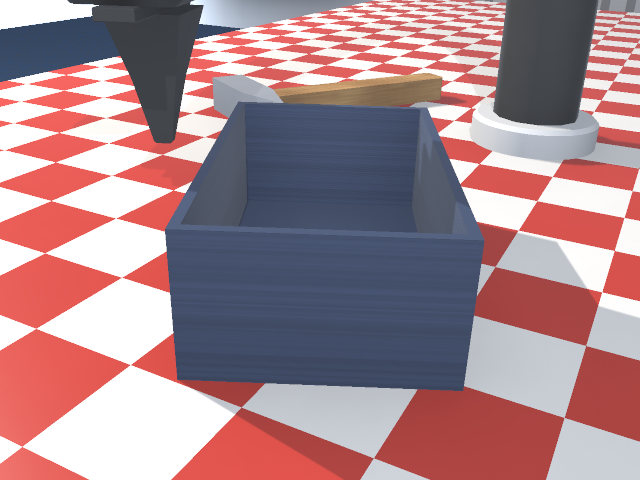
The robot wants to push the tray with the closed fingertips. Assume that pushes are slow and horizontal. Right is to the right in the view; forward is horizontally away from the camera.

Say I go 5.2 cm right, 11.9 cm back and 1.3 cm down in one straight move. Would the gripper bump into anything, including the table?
Yes.
